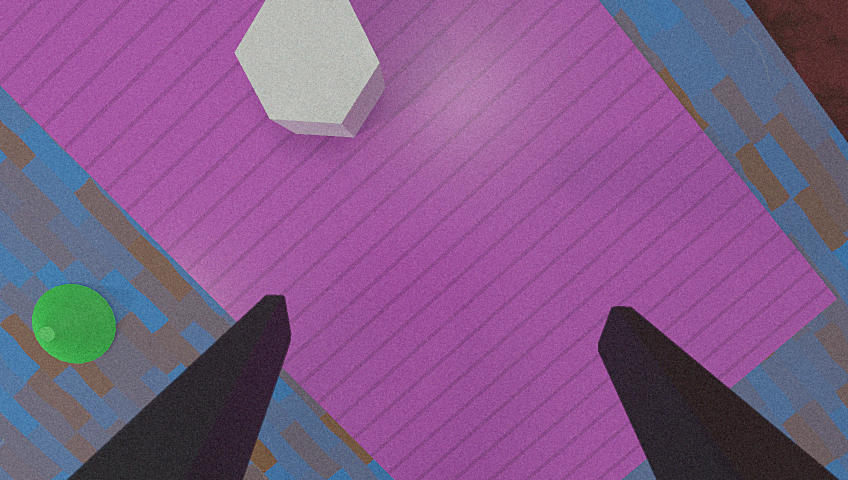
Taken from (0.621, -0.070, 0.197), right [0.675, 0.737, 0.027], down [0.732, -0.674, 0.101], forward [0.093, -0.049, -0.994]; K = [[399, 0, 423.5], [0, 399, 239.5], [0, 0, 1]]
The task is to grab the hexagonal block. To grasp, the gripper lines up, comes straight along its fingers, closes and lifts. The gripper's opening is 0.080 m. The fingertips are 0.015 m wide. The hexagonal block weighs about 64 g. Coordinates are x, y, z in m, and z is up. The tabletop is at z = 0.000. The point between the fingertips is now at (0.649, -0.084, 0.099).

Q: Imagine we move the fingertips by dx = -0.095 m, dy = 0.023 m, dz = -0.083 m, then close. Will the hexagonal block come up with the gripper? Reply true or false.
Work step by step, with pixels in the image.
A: Open fingertips: (230, 67) and (416, 76)
Their height above the table: 0.016 m
Way in: clear.
The fingers overlap it by 0.025 m from their tips.
Width at the pads: 0.055 m
Once gripped, the pads press on it head-on.
Weight: about 64 g
Center of mass: (318, 72)
The pads can hold that.
Answer: true
